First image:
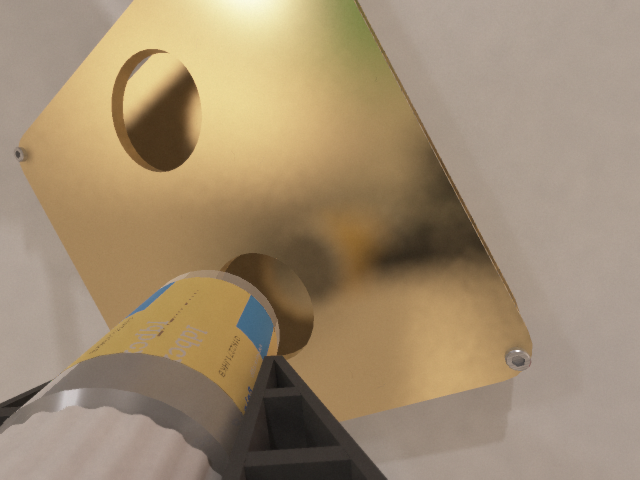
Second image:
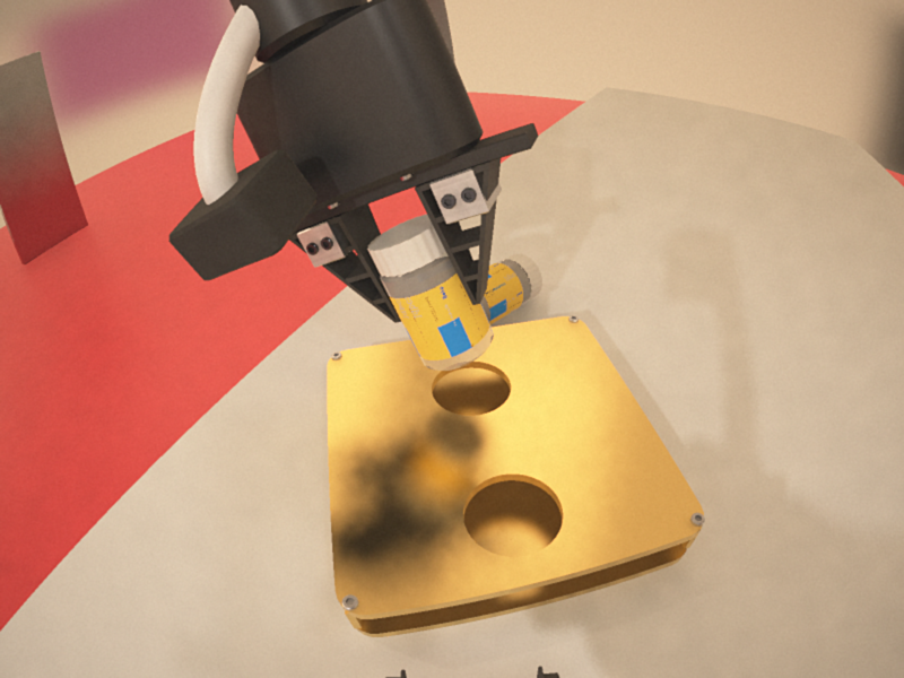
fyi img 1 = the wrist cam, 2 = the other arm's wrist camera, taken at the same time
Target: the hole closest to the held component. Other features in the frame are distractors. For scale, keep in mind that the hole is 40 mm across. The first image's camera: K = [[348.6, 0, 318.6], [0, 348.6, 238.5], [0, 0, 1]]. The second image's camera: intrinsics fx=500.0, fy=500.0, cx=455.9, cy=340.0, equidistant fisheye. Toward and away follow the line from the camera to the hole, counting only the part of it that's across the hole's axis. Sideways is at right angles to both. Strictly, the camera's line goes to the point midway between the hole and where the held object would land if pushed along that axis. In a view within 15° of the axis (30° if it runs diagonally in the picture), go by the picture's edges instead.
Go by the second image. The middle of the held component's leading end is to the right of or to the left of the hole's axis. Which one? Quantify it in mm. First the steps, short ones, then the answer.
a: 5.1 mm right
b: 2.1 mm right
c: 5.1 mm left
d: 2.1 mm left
Leading end at [459, 349], hole at [471, 386]
Gap along the axis ≈ 28.3 mm
Pushed straight in, it lands at [461, 394]
Its miss has a component of 10.2 px left
Scale that way ≈ 2.01 px/mm
Offset = 10.2 / 2.01 = 5.1 mm
Final answer: c

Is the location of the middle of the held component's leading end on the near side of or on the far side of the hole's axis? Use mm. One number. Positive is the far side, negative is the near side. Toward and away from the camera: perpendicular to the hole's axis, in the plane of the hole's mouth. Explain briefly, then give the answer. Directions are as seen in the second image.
The second image: leading end at [459, 349], hole at [471, 386]
The first image: leading end at [214, 329], hole at [260, 309]
Let g be the gap along the axis, d the offset away from the second image's camera, and s the offset to the right in the second image
s ≈ -5.1 mm
In the second image it looks 17.2 mm out along the axis: 0.73 g + 0.68 d + 0.01 s = 17.2
In the first image it looks -3.0 mm across the axis (down is positive): 0.93 d - 0.36 s = -3.0
Solving: g = 28.5 mm, d = -5.2 mm
Final answer: -5.2

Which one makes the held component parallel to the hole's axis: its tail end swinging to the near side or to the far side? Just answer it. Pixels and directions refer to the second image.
near side

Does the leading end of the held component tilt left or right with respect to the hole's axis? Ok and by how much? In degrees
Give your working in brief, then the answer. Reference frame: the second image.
Leading end at [459, 349]
50 mm back along its center line: [414, 253]
If it were straight, that would be at [454, 251]
The difference has a component of 41.1 px left
At about 2.45 px/mm, that's 41.1 / 2.45 = 16.8 mm
Its tail end leans asin(16.8 / 50) = 20° that way, so its leading end points right
Final answer: 20 degrees right
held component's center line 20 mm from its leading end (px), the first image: [186, 376]
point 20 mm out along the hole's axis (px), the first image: [225, 335]
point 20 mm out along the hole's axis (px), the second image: [470, 356]
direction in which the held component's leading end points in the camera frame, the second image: [0.38, 0.81, 0.46]
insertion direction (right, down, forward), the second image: [0.04, 0.79, 0.61]
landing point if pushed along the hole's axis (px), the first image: [267, 292]
